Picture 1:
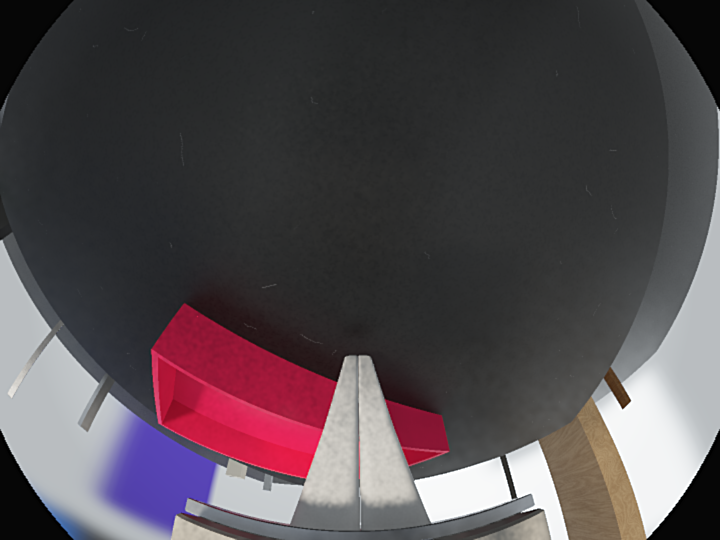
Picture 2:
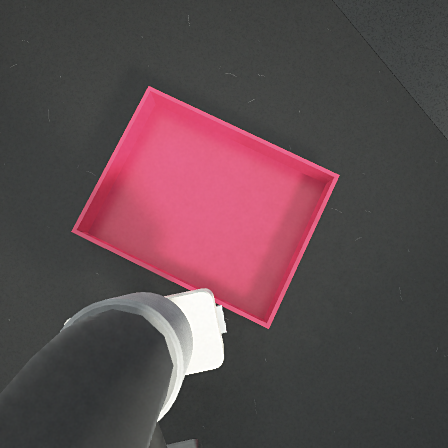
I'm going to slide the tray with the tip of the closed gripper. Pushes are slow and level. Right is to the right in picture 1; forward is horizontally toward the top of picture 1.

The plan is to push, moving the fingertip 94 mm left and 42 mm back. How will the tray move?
It slides, and turns counterclockwise by about 25° (seen from above).
